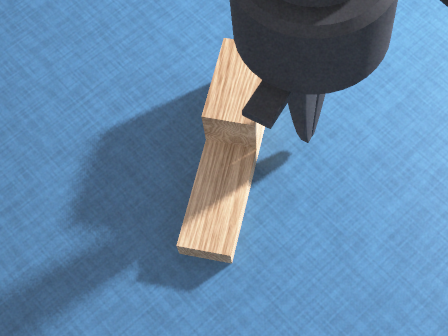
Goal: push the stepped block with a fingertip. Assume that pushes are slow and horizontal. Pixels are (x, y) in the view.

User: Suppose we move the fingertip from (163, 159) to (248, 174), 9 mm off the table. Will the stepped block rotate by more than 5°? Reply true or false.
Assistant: true

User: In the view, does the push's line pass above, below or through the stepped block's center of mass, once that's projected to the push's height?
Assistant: Below it

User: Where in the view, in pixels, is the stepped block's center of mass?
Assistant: (234, 126)
